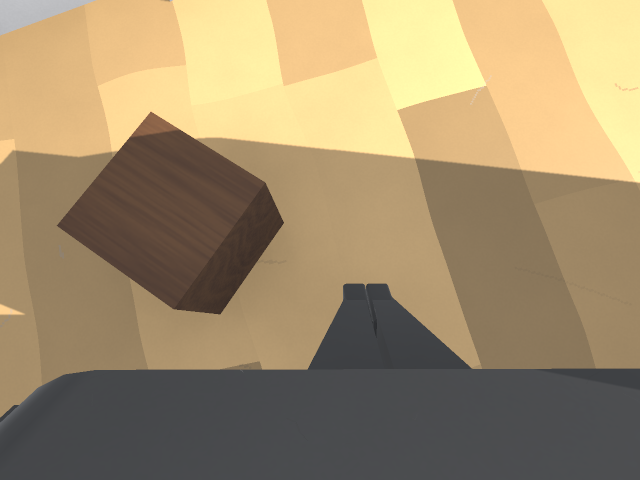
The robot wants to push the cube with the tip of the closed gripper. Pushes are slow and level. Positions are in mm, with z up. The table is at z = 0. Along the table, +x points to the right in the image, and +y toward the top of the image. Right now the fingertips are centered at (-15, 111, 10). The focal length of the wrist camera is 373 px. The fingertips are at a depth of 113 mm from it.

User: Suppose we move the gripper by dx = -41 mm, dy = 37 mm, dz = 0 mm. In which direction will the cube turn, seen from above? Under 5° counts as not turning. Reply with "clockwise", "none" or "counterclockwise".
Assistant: counterclockwise
